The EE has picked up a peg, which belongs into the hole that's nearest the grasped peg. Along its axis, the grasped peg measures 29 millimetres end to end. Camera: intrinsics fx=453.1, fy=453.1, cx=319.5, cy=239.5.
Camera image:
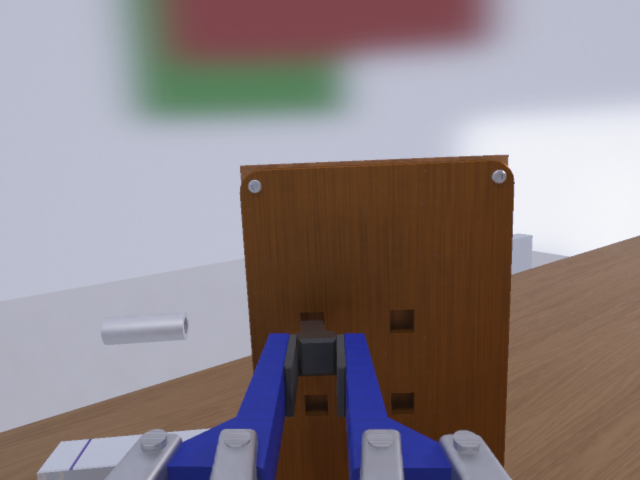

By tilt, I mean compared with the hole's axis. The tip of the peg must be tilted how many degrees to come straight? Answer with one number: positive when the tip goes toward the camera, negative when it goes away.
+9°
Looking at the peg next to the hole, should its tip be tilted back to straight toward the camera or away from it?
Its tip should be tilted back toward the camera.
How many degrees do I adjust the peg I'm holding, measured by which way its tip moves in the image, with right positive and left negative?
5°
